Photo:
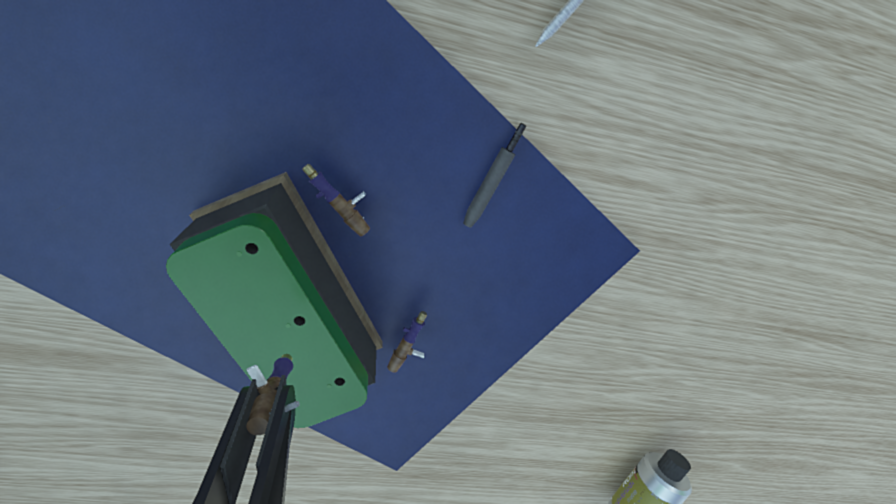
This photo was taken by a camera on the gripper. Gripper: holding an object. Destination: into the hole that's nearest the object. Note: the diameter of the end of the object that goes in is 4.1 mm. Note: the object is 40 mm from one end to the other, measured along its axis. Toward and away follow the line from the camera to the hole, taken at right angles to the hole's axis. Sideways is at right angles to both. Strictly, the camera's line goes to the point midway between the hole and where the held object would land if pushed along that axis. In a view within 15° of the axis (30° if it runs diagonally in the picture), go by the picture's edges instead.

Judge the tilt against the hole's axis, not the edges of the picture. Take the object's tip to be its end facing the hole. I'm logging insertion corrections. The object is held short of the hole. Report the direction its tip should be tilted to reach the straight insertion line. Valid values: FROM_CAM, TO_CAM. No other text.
TO_CAM
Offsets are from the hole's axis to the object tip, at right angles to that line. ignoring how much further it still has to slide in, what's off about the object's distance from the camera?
it's too far
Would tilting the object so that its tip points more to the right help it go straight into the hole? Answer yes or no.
no
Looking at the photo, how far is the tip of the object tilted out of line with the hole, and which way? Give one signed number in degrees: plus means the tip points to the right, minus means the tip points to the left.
3°
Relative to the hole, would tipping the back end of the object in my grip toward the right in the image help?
Yes
